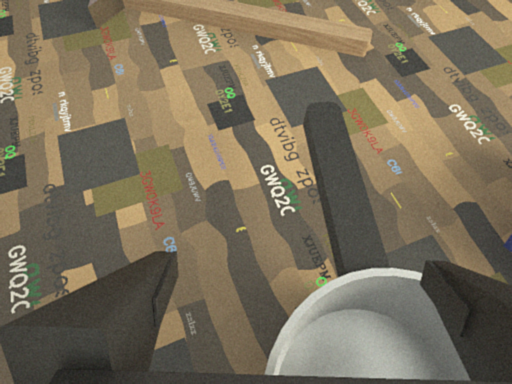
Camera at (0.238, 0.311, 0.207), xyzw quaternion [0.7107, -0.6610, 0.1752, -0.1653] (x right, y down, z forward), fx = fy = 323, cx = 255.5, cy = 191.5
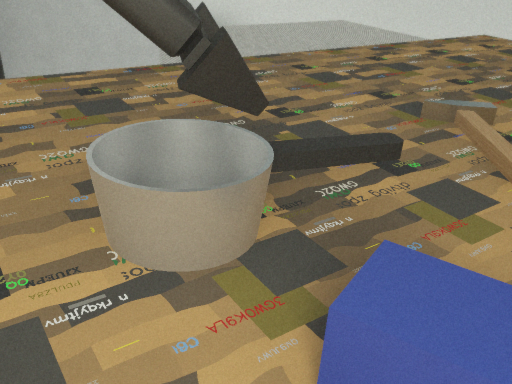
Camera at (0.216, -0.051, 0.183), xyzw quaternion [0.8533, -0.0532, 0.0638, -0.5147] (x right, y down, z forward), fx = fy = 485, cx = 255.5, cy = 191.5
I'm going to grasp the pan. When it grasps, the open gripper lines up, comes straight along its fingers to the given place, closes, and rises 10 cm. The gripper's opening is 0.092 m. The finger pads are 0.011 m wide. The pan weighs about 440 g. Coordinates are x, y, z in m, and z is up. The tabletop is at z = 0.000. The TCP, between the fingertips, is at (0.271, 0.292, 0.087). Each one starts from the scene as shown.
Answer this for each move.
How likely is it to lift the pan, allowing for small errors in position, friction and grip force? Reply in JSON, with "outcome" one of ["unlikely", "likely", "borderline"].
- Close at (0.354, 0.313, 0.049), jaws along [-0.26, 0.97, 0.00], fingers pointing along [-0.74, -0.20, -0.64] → {"outcome": "unlikely"}
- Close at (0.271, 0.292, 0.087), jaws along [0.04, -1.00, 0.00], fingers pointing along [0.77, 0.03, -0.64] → {"outcome": "unlikely"}
